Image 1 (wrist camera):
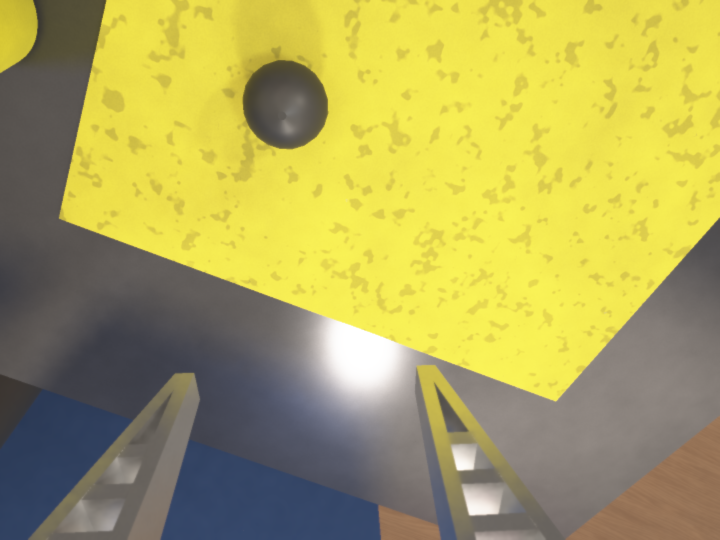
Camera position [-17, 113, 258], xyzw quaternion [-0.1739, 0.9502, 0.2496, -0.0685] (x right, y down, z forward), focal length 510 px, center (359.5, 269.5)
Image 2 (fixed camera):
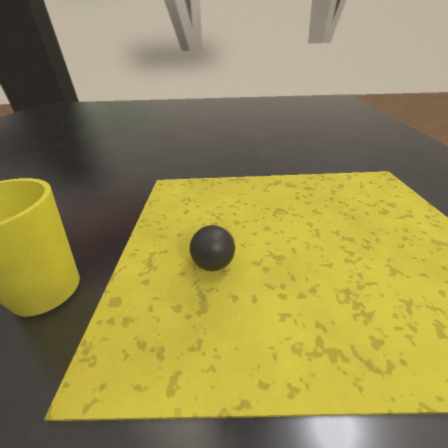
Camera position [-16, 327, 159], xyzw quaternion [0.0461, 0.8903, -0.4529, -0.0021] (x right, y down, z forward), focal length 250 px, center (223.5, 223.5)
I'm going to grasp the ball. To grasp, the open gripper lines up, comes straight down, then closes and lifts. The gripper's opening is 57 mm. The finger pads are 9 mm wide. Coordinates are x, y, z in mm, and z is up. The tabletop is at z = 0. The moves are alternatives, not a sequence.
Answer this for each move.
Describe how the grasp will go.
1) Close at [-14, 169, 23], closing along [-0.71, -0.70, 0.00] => It's held firmly, and lifts cleanly.
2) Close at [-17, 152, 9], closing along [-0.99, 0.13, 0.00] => It slips out as the fingers close.
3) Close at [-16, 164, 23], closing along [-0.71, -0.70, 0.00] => It's held firmly, and lifts cleanly.
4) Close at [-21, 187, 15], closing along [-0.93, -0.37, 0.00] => It slips out as the fingers close.
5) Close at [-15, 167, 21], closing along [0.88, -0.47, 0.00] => It's held firmly, and lifts cleanly.
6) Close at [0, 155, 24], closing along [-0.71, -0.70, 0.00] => A finger catches its edge, and pushes it aside.
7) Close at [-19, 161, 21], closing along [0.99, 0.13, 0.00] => It's held firmly, and lifts cleanly.
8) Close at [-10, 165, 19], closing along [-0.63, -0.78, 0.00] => It's held firmly, and lifts cleanly.
